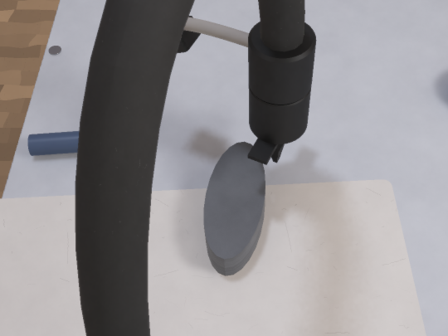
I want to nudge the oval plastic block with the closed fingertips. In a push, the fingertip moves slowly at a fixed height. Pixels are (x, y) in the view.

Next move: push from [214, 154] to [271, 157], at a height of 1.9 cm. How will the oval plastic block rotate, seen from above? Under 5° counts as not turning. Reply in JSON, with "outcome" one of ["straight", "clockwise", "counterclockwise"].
{"outcome": "clockwise"}
